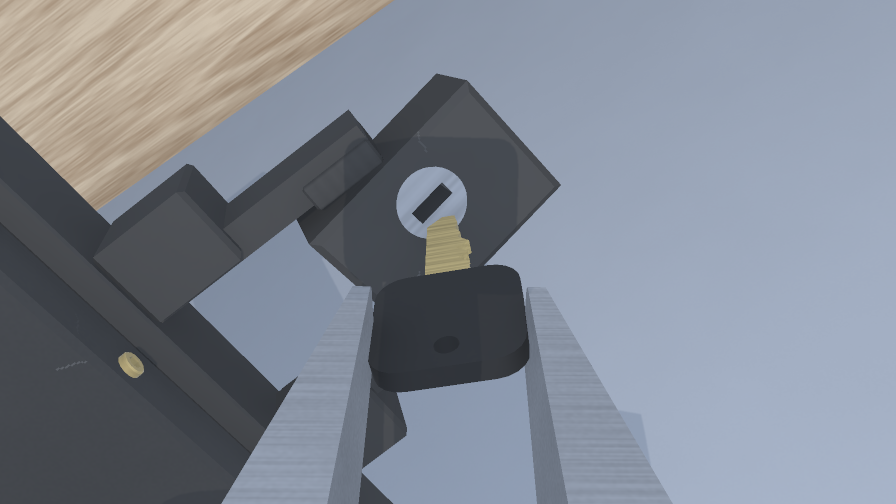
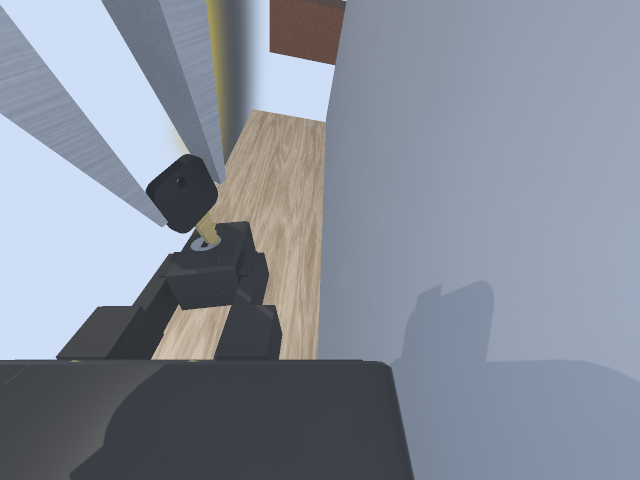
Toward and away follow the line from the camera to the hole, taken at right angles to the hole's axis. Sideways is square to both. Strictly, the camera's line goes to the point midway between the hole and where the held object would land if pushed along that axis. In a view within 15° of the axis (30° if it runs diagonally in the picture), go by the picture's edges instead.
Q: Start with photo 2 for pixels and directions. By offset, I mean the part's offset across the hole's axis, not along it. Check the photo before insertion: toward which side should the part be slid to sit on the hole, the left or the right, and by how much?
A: The left, 4.4 mm

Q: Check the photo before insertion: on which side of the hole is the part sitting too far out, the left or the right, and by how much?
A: The right, 4.4 mm

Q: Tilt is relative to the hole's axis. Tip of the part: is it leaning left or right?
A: Right.

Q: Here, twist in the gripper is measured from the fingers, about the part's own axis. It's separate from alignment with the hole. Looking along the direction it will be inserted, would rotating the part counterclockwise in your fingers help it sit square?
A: No

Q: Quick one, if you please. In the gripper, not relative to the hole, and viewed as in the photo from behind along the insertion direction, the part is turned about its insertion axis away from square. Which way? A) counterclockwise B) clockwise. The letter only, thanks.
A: A

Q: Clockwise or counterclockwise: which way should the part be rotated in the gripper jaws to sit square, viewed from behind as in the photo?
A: Clockwise

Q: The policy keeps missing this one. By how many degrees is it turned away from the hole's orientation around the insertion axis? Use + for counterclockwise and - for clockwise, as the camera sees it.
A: -30°

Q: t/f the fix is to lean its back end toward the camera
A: false

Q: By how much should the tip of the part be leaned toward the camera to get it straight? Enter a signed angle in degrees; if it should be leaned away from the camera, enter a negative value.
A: 22°
